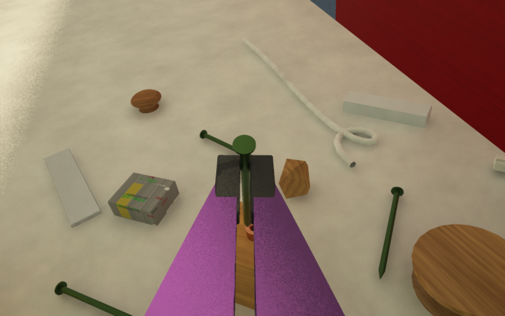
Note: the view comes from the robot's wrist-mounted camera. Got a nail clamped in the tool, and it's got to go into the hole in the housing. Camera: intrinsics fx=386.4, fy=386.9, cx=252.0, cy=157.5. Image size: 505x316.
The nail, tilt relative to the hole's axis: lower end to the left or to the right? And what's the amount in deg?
4° left

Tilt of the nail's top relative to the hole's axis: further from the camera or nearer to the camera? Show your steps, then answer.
If it were straight, the nail would be seen about 41° from end-on
It's seen about 23° from end-on
Its top leans 41 - 23 = 18° nearer to the camera, so its lower end points further from the camera
Final answer: Nearer

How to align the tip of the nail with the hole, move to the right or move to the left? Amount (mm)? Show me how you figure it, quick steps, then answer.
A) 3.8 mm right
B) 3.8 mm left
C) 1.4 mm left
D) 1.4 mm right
Lower end at (247, 226), hole at (254, 227)
Gap along the axis ≈ 3.0 mm
Pushed straight in, it lands at (248, 230)
Its miss has a component of 6.7 px to the left
Scale that way ≈ 1.76 px/mm
Offset = 6.7 / 1.76 = 3.8 mm
Final answer: A

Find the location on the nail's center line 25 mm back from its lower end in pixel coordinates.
(246, 207)

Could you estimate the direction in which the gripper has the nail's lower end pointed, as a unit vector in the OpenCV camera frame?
[0.01, 0.55, 0.84]

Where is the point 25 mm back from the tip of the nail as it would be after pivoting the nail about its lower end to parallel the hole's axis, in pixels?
(241, 195)

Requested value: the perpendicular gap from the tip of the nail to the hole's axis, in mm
4.0
